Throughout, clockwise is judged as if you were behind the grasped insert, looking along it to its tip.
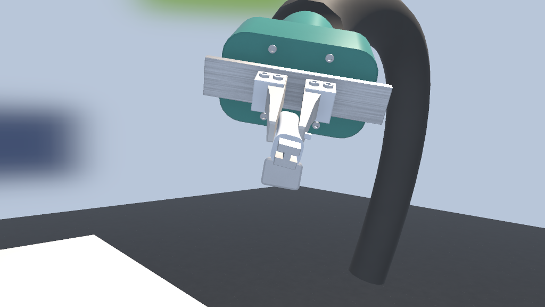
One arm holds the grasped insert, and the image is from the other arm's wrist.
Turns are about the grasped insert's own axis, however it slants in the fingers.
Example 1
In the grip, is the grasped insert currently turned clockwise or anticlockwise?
Anticlockwise
